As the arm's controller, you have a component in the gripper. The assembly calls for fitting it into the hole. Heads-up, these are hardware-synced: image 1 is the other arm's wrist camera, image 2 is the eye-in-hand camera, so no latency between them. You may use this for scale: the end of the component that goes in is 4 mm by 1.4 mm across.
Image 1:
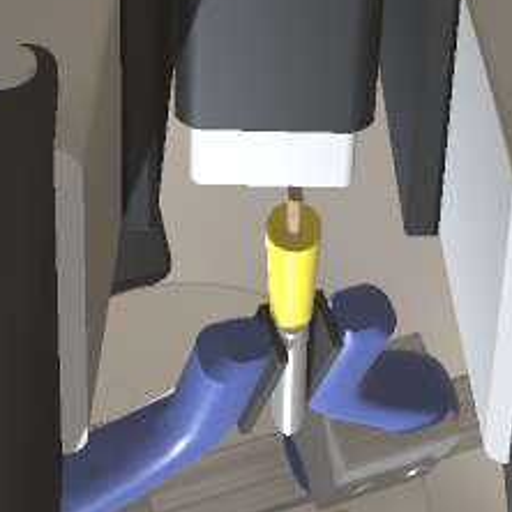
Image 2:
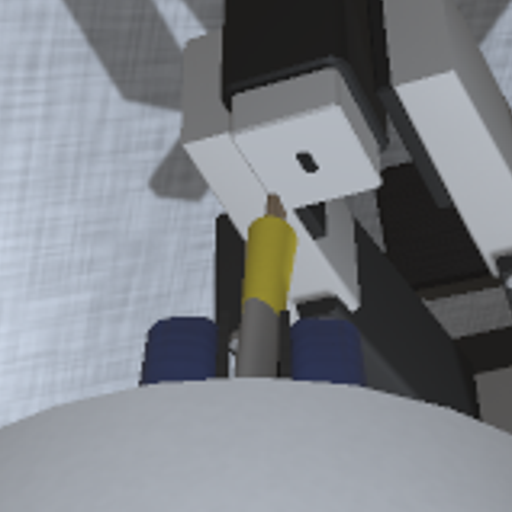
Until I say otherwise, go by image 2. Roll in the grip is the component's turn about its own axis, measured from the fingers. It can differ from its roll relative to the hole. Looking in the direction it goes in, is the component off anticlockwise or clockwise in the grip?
anticlockwise
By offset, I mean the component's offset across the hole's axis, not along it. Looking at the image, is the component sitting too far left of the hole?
Yes
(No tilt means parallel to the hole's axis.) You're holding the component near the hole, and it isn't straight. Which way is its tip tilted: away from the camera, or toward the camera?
away
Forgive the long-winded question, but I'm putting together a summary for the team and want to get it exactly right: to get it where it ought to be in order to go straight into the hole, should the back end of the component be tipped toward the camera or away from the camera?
Away
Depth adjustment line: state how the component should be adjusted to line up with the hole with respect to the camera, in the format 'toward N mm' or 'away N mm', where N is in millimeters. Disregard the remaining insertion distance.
away 2.4 mm
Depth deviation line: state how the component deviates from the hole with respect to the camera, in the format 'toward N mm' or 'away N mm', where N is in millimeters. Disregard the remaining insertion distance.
toward 2.4 mm
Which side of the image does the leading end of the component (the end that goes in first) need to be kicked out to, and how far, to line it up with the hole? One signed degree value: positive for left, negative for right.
4.9°
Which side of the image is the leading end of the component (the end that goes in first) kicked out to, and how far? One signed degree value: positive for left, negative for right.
-4.9°
